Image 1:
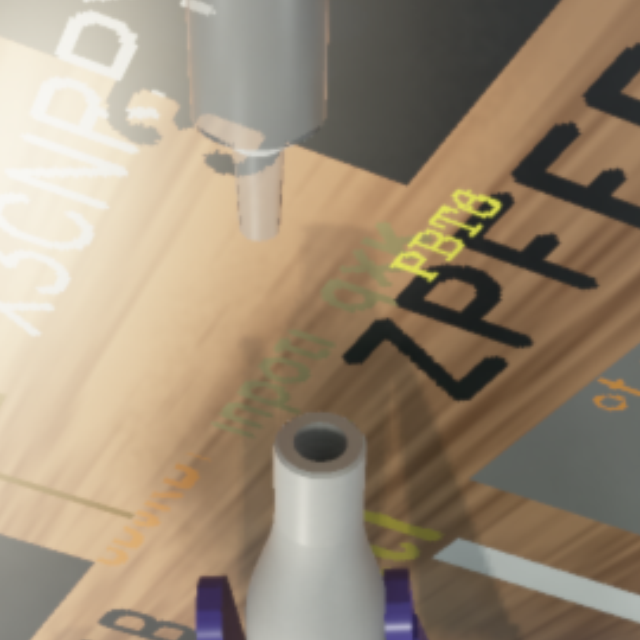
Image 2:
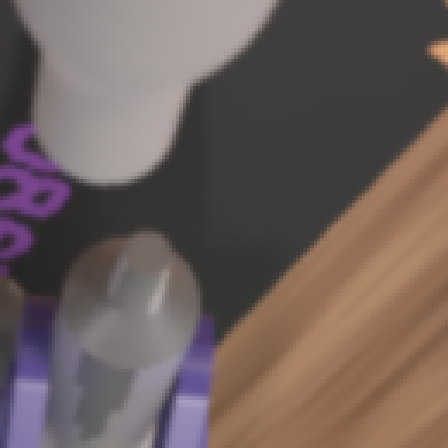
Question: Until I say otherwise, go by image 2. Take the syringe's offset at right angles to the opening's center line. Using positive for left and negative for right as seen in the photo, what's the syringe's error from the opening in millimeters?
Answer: -5.5 mm

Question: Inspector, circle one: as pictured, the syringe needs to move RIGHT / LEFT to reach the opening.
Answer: Left

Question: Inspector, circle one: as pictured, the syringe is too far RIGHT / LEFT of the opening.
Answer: Right
